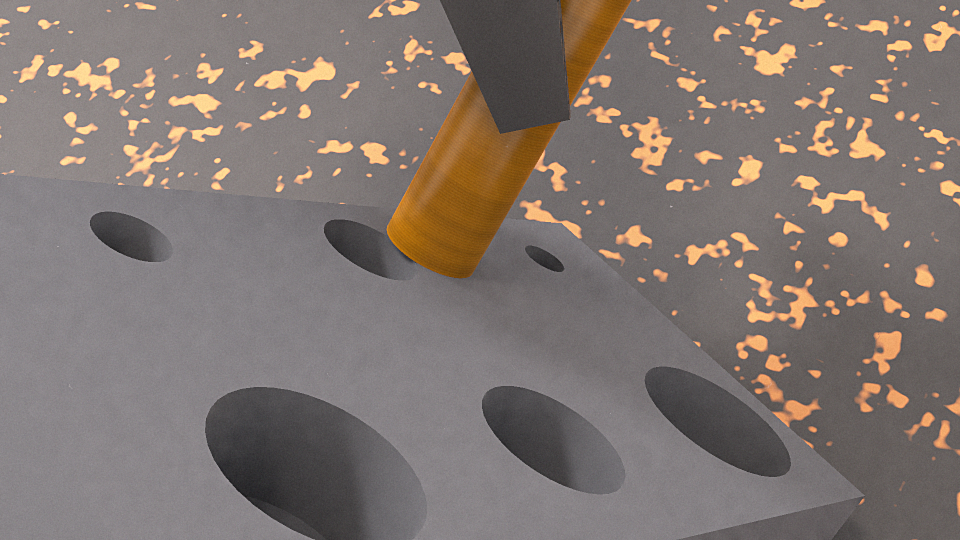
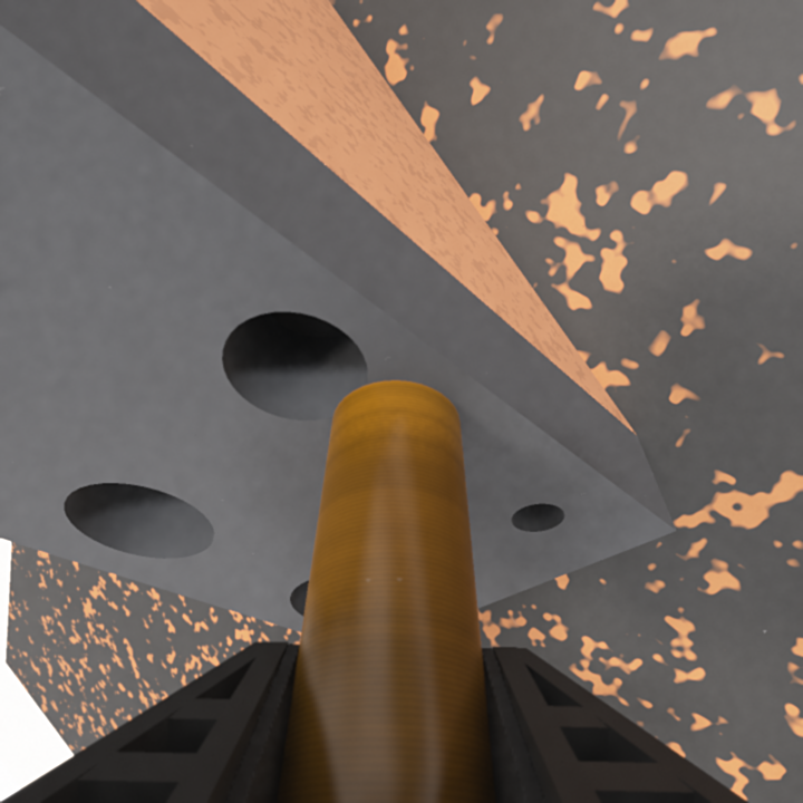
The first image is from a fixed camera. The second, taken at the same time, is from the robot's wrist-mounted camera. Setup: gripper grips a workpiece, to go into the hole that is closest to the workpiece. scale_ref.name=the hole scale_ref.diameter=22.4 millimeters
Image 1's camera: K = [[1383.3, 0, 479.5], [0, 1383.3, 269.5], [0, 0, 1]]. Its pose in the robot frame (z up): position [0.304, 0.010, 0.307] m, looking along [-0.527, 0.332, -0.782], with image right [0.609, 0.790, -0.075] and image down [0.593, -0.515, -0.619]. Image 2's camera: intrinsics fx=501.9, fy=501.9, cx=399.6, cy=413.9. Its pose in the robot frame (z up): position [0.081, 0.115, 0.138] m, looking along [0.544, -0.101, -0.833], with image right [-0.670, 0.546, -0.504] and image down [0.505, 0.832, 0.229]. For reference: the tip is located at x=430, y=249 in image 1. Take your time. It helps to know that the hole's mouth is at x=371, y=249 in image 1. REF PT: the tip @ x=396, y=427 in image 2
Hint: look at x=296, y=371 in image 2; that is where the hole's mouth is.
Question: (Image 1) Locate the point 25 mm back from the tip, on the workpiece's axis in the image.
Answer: x=482, y=156
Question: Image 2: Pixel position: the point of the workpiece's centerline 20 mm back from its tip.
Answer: x=393, y=529
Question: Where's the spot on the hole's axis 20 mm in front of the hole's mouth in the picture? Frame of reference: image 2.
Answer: x=271, y=475
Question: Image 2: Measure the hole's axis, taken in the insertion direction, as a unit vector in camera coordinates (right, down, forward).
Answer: [0.01, -0.72, 0.69]
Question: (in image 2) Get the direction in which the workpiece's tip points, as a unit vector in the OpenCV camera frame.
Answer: [0.01, -0.72, 0.69]
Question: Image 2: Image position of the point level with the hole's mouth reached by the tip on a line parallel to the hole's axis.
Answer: x=396, y=426
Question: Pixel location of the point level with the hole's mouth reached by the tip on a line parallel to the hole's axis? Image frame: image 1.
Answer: x=430, y=249
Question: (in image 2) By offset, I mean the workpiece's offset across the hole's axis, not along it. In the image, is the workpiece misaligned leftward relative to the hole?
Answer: No
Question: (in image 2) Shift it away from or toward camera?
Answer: Toward
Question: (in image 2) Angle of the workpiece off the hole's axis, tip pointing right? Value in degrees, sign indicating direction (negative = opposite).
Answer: 0
